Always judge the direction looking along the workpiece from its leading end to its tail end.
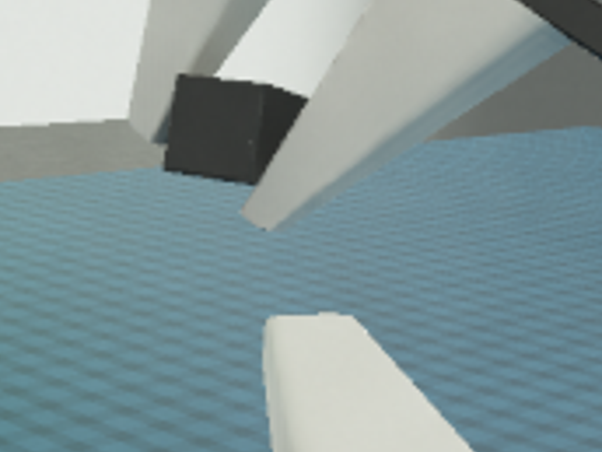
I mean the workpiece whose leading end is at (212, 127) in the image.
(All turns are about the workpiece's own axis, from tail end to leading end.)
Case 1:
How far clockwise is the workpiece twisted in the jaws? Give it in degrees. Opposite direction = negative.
-28
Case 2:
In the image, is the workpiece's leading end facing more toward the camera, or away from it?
toward
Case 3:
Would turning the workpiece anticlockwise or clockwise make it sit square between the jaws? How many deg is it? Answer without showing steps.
clockwise, 28°
